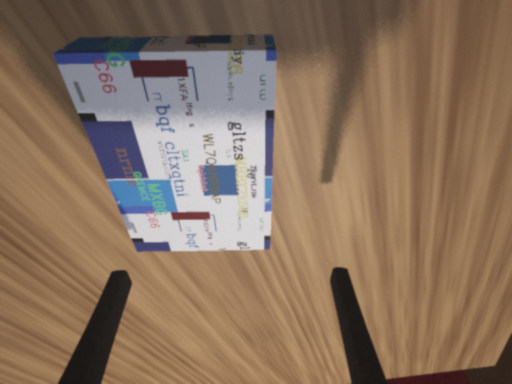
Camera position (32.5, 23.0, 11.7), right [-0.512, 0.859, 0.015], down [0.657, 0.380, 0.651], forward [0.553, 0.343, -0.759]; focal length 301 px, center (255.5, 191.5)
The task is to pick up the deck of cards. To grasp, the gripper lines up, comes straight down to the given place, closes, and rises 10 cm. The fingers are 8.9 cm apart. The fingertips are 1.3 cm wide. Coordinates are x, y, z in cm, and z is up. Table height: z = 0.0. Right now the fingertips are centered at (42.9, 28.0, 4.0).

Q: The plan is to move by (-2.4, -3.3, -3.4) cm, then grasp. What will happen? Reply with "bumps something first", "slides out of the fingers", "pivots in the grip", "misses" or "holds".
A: holds
